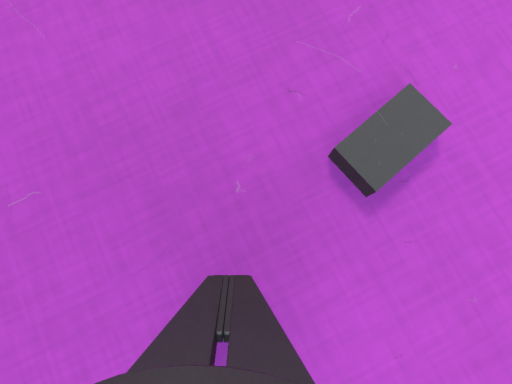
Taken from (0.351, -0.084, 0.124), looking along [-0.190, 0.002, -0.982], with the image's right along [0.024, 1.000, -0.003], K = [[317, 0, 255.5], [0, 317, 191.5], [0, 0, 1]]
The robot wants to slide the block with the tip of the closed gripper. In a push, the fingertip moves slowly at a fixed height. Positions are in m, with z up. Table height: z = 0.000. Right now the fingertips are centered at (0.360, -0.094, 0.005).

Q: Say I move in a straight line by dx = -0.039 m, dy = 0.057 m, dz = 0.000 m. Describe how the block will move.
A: It slides, and turns counterclockwise by about 20° (seen from above).
